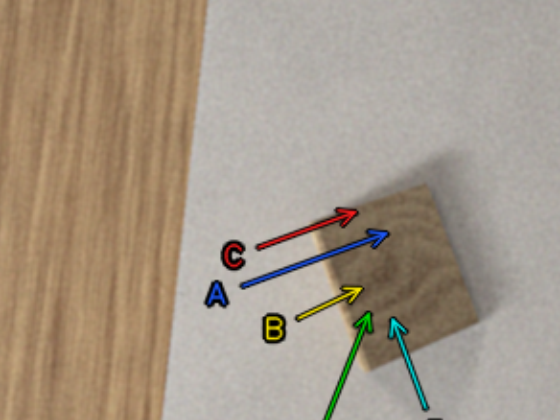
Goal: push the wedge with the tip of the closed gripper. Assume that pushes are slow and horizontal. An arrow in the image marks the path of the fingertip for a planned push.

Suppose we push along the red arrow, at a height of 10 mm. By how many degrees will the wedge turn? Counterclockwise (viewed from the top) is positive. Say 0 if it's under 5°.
-38

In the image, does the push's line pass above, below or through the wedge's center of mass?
Above it

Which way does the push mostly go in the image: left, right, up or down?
right

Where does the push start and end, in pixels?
From (258, 247) to (354, 212)
